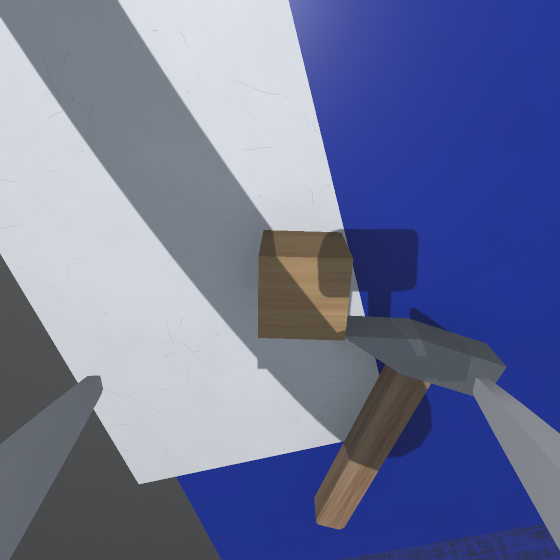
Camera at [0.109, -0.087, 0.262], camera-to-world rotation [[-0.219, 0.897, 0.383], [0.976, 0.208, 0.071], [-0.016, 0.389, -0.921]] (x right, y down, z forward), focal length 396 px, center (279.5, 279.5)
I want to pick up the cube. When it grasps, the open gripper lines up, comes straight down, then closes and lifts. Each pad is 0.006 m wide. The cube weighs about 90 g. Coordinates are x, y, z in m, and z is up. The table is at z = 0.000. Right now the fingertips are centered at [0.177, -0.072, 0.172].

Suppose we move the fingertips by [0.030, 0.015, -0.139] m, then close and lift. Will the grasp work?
Yes.

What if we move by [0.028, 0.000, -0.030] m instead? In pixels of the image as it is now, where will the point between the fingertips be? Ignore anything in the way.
[269, 391]

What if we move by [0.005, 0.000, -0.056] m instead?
[283, 306]

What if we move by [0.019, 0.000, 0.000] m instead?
[272, 434]

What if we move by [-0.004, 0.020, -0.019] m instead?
[349, 348]
